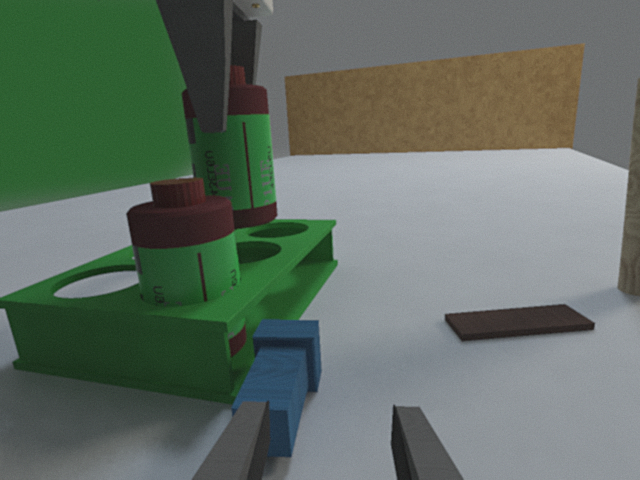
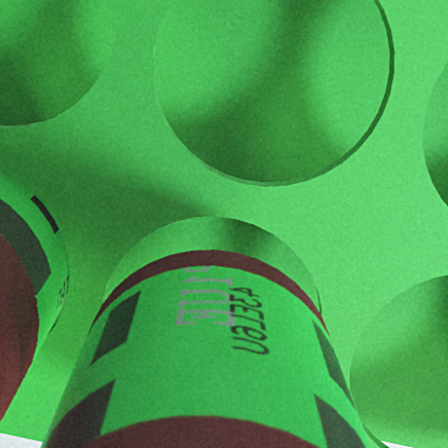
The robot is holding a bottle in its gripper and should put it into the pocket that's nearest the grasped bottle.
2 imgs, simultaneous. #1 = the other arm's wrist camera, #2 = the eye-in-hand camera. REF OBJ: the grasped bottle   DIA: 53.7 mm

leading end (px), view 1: x=239, y=220
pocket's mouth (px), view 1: x=243, y=251
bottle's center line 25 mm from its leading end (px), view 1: x=235, y=185
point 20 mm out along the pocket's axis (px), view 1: x=240, y=224
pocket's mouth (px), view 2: x=210, y=323
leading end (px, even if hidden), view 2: x=208, y=364
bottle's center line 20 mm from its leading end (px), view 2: x=207, y=410
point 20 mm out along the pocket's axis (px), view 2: x=210, y=358
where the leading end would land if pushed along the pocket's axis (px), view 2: x=209, y=323
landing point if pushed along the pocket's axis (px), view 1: x=243, y=251
